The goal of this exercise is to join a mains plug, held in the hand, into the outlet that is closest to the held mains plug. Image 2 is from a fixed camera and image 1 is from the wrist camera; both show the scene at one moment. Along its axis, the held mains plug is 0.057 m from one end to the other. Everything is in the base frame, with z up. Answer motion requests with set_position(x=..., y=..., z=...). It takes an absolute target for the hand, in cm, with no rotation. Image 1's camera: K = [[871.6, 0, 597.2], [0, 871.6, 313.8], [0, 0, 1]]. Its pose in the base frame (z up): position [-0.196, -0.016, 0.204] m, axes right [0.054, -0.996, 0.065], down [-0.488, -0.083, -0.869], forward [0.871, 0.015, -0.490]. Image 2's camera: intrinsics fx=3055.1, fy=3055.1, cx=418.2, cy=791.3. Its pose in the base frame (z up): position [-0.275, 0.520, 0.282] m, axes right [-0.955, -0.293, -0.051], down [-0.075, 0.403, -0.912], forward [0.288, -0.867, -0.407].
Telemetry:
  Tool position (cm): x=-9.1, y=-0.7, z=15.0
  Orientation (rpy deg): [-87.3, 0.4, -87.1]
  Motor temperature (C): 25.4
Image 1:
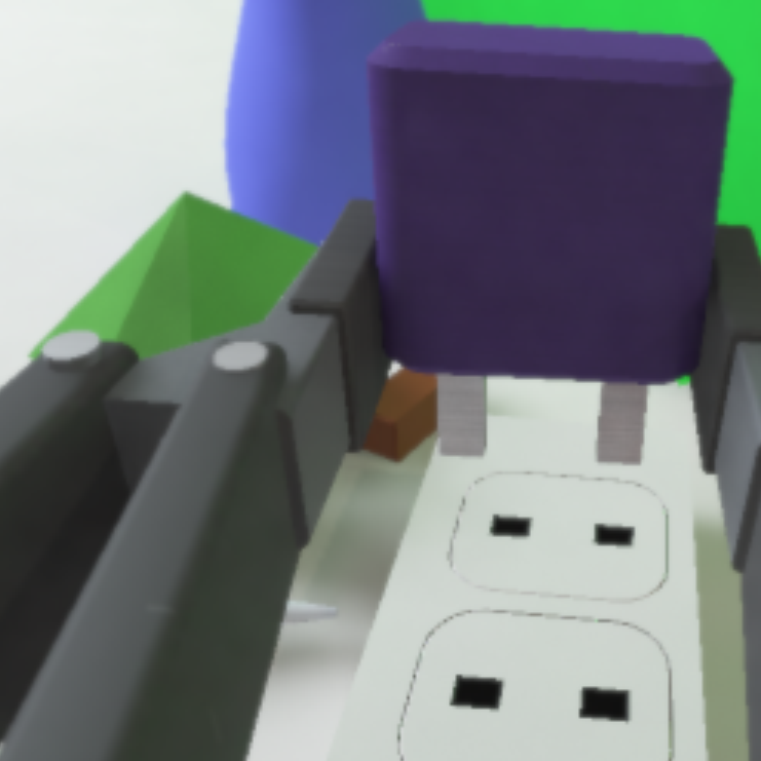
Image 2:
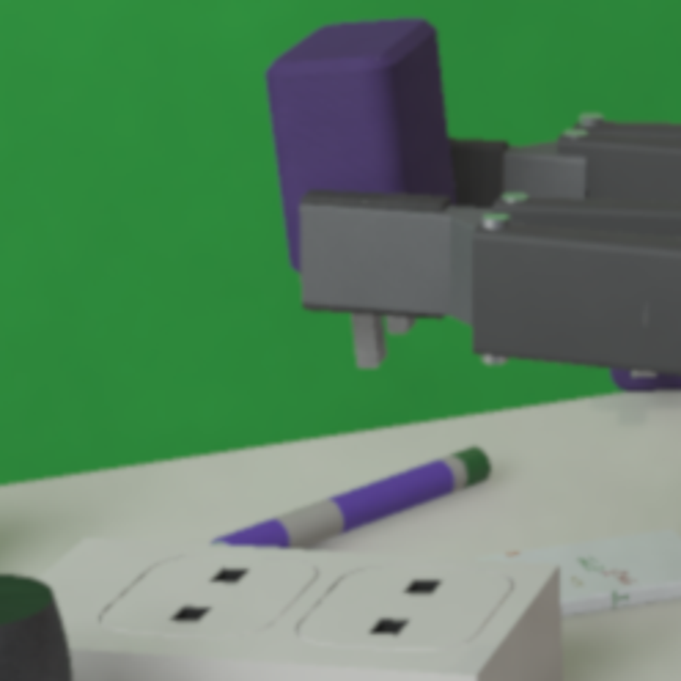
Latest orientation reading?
[-87.3, 0.4, -87.1]
